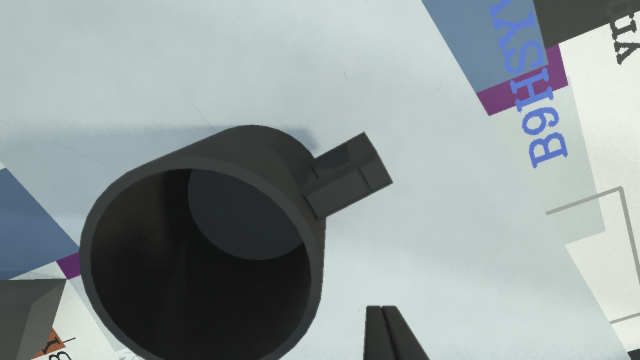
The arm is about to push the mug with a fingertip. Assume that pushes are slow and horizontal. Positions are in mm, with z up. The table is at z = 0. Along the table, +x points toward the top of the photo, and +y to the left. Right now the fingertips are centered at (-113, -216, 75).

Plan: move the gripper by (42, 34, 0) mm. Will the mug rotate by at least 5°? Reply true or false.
true

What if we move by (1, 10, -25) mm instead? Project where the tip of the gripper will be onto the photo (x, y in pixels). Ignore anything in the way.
(348, 271)

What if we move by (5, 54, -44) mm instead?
(247, 238)

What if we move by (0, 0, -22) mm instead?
(373, 277)
